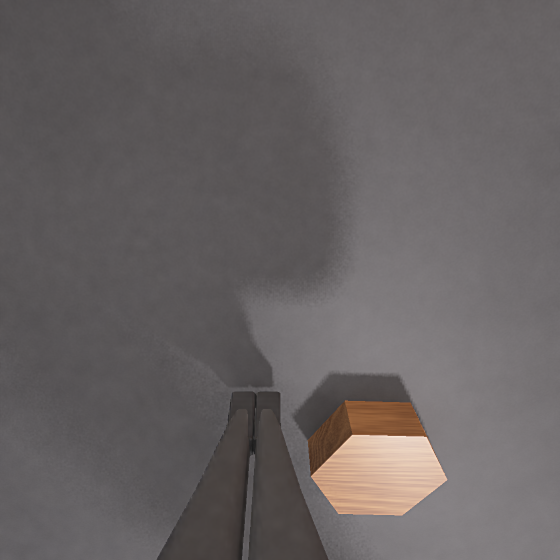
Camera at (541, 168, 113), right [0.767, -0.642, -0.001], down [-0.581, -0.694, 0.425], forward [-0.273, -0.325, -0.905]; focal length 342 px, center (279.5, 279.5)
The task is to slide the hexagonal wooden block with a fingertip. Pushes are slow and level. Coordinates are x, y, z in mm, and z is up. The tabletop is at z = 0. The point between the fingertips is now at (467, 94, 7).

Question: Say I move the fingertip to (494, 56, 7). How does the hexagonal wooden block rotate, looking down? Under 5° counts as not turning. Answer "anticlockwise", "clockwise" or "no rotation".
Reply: clockwise

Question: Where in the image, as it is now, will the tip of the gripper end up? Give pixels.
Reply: (364, 421)

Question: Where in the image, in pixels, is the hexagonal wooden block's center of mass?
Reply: (374, 459)
